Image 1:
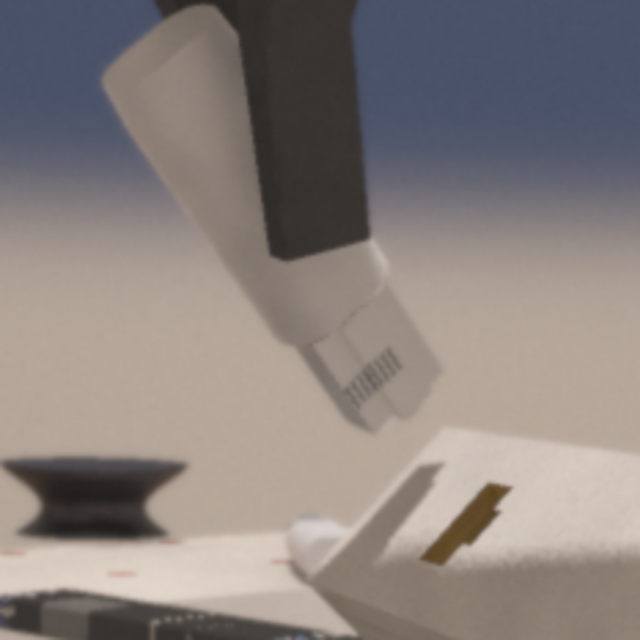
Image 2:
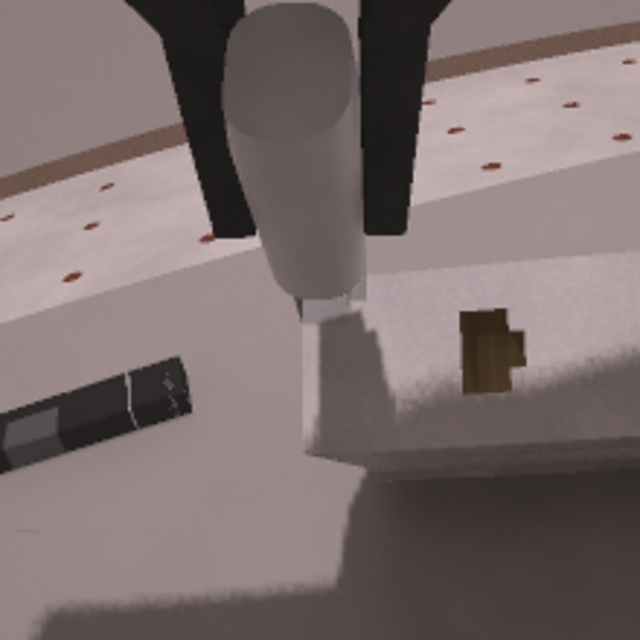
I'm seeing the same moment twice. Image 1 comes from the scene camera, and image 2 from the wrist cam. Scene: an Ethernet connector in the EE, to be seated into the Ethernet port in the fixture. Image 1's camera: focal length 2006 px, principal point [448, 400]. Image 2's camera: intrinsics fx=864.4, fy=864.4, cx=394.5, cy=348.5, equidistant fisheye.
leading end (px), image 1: [396, 397]
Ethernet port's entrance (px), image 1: [465, 523]
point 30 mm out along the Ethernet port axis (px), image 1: [283, 329]
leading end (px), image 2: [327, 285]
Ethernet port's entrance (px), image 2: [485, 351]
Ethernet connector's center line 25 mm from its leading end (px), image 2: [312, 206]
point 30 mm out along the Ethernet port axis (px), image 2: [444, 297]
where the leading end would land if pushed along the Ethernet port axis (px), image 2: [347, 301]
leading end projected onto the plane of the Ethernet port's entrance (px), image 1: [447, 452]
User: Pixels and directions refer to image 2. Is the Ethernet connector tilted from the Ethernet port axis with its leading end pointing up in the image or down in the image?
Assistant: down
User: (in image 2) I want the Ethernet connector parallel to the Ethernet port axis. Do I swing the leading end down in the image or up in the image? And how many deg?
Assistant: 5 deg up
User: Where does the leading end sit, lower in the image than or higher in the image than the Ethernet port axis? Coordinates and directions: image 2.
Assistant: higher
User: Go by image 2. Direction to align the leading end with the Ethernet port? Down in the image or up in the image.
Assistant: down
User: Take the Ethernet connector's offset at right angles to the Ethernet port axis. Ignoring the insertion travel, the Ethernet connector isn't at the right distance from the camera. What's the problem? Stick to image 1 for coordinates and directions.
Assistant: It's too far from the camera.
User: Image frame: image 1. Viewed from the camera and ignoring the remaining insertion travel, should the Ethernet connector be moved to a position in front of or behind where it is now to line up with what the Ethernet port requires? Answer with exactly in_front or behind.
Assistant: in_front
